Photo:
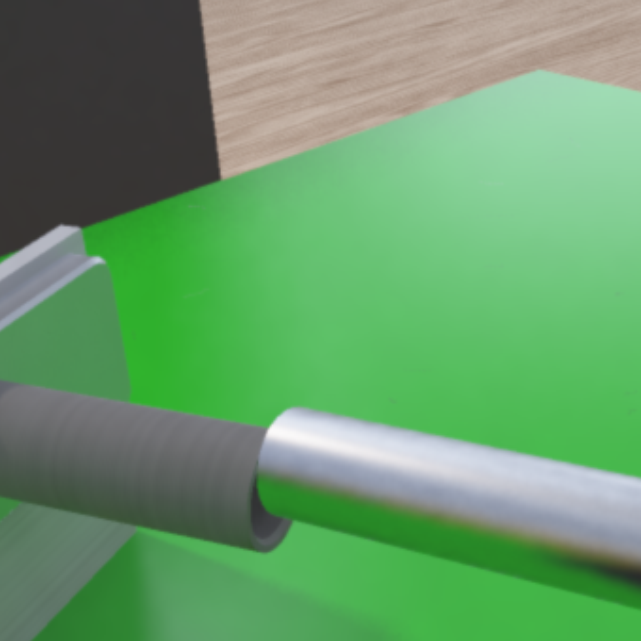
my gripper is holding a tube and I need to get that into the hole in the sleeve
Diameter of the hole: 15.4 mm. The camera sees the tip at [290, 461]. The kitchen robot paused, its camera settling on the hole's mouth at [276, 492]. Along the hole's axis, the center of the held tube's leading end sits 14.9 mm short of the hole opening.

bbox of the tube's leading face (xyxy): [257, 406, 321, 516]
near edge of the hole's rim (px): [255, 488]
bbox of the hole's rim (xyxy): [253, 444, 297, 540]
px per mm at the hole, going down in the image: 6.3
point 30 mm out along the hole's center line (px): [454, 527]
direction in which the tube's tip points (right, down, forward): [-0.87, -0.18, 0.45]
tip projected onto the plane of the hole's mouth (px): [192, 443]

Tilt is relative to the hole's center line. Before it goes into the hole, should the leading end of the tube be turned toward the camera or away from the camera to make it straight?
toward

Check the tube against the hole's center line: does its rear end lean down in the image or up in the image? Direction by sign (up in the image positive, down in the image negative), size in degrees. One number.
-2

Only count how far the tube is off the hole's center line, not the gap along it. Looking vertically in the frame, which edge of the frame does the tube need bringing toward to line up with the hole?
The bottom edge

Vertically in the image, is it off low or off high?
High

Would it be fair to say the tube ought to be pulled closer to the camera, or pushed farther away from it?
pushed

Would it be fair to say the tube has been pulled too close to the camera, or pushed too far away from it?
pulled
